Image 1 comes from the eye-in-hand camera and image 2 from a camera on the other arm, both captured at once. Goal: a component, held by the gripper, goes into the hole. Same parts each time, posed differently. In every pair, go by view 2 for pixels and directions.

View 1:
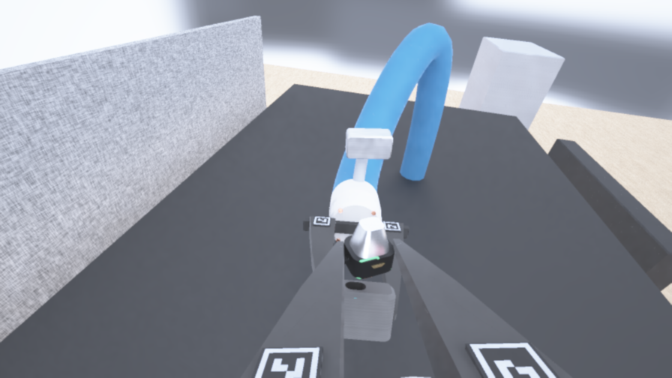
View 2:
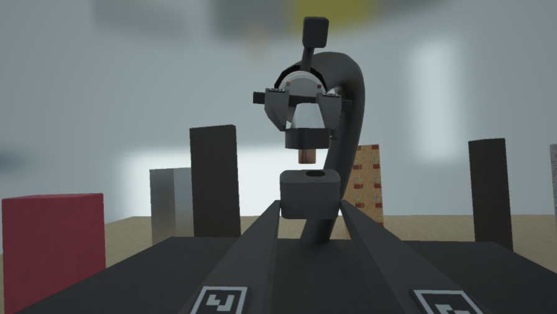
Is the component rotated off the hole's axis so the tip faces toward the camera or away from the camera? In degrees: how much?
Toward, 17.7 deg

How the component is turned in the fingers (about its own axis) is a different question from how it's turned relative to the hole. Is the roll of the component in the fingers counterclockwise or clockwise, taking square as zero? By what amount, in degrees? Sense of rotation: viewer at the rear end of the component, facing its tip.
Counterclockwise, 21.4 deg
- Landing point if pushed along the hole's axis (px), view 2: [307, 174]
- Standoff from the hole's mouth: 8.5 mm

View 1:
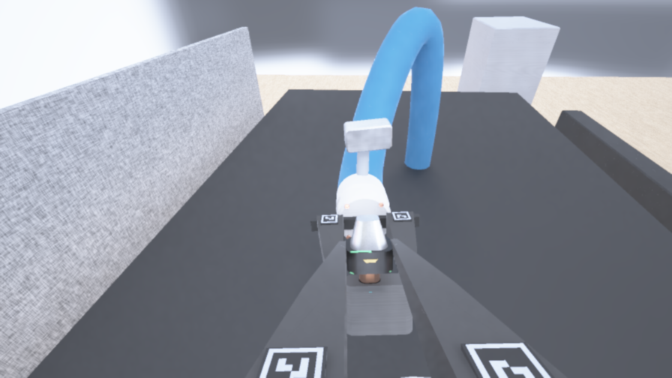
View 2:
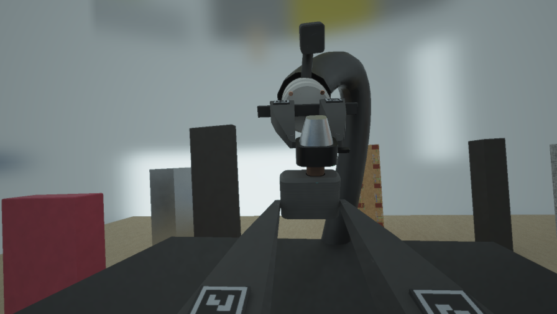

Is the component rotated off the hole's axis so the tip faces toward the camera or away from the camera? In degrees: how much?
0.0 deg

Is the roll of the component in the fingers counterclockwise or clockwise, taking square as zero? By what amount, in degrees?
0.0 deg
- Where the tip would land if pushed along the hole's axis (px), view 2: [315, 173]
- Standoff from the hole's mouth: 0.1 mm

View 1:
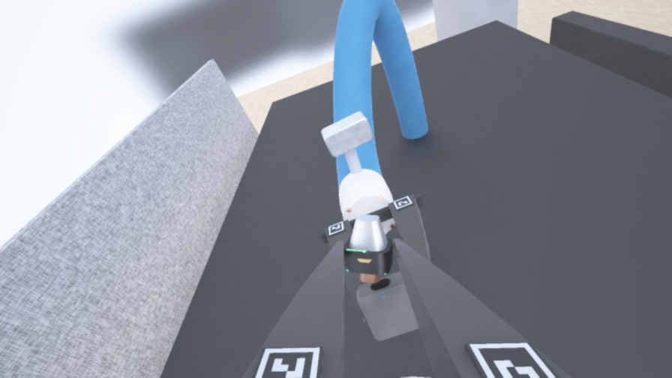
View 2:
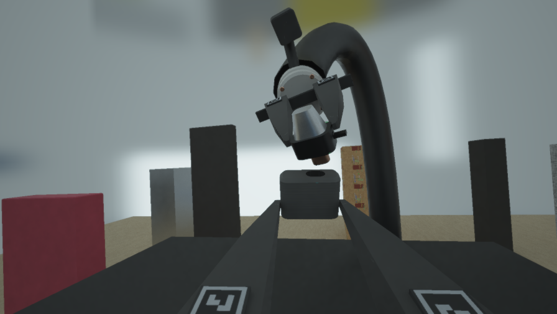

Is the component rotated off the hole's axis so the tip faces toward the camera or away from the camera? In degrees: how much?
Away, 5.2 deg

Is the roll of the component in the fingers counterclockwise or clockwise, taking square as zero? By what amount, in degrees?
Clockwise, 15.6 deg
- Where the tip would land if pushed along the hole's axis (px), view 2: [321, 171]
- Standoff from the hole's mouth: 7.7 mm

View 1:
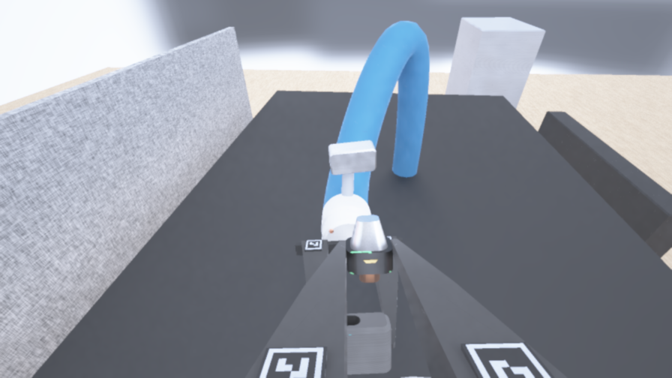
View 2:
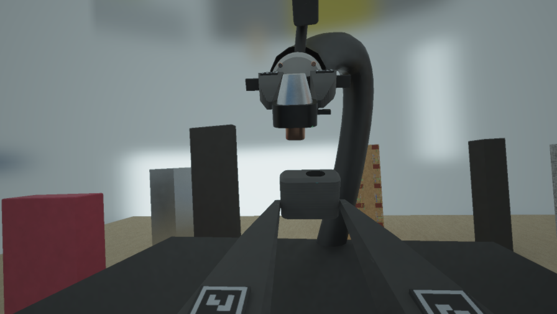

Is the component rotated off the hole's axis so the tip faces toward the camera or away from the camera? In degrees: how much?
0.0 deg

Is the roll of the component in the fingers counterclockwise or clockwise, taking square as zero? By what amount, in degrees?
0.0 deg
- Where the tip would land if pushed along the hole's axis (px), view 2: [296, 175]
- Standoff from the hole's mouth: 26.9 mm

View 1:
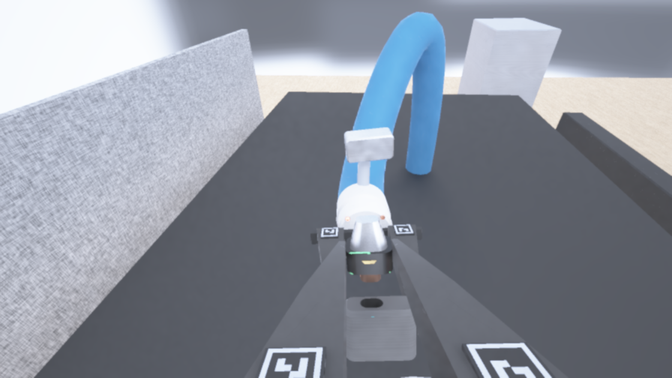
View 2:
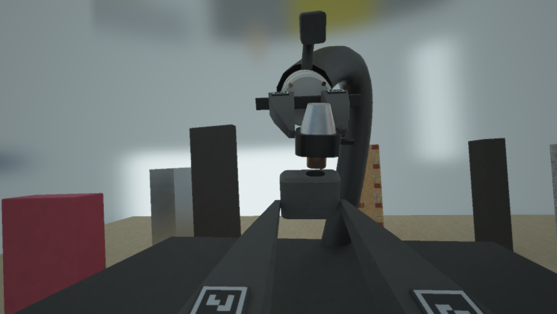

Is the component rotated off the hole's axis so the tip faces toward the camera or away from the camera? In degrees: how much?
Toward, 3.3 deg

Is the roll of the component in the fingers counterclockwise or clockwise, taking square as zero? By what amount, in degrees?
Clockwise, 3.7 deg
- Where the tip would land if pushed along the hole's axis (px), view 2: [316, 180]
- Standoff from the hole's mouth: 10.0 mm

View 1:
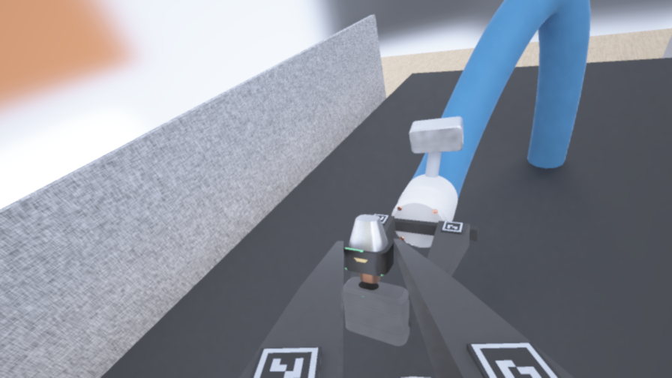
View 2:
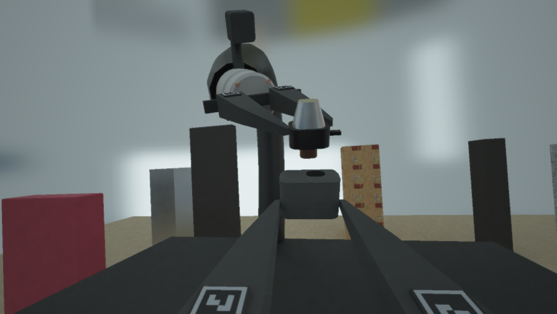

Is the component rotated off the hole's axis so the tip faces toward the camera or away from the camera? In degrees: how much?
Away, 2.2 deg

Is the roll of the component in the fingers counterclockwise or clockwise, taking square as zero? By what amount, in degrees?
Clockwise, 24.8 deg
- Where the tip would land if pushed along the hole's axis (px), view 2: [308, 169]
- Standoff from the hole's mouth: 9.9 mm
